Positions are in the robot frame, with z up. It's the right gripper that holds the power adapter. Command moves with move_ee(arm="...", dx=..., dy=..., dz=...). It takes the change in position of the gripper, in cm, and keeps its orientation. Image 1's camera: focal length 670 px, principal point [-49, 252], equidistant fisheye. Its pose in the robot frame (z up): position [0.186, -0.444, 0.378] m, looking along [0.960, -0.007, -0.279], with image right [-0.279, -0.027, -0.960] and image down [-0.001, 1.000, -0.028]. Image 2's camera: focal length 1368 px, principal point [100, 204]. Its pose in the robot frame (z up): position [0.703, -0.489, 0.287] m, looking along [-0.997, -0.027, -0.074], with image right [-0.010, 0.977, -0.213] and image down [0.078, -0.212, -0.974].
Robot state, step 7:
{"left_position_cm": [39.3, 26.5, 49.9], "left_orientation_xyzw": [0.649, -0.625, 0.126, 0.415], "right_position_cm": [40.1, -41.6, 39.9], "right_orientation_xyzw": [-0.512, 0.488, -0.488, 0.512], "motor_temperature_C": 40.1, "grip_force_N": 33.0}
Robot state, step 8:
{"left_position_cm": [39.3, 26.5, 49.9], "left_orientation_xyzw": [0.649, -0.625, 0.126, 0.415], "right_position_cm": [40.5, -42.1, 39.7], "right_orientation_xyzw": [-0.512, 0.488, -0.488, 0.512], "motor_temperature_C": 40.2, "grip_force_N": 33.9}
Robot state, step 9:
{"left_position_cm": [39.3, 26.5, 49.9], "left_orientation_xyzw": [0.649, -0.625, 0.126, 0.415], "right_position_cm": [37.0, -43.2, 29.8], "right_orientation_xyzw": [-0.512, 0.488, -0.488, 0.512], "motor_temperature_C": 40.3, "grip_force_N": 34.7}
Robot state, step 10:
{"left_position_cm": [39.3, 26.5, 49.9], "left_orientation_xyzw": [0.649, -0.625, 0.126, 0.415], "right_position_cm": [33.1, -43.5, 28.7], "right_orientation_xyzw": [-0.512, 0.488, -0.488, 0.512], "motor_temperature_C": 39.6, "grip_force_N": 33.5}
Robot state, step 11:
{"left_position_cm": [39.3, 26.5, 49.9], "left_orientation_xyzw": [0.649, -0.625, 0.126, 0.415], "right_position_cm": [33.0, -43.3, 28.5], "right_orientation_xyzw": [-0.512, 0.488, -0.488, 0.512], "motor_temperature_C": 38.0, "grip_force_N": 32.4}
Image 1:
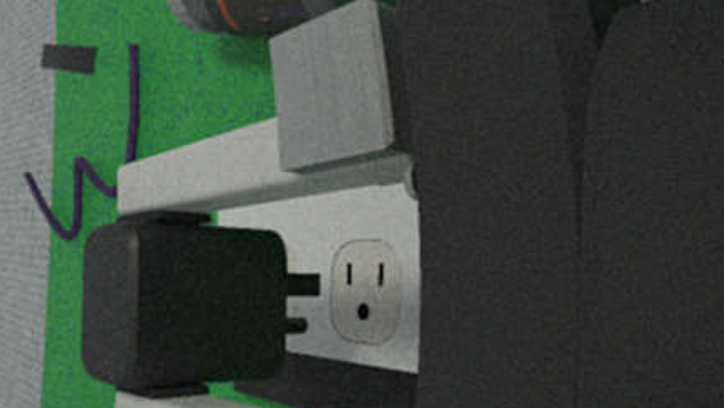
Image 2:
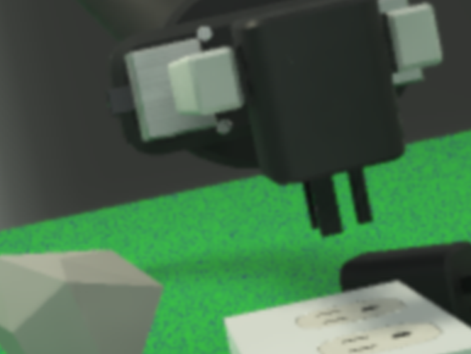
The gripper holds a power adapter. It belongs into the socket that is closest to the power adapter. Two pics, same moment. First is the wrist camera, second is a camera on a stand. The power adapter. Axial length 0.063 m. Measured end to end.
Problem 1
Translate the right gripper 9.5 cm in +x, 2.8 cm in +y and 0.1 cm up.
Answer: move_ee(arm="right", dx=9.5, dy=2.8, dz=0.1)
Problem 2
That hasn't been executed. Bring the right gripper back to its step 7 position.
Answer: move_ee(arm="right", dx=7.1, dy=1.7, dz=11.4)
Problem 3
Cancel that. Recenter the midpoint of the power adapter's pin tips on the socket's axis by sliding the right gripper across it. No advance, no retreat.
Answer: move_ee(arm="right", dx=-0.2, dy=-0.3, dz=0.0)
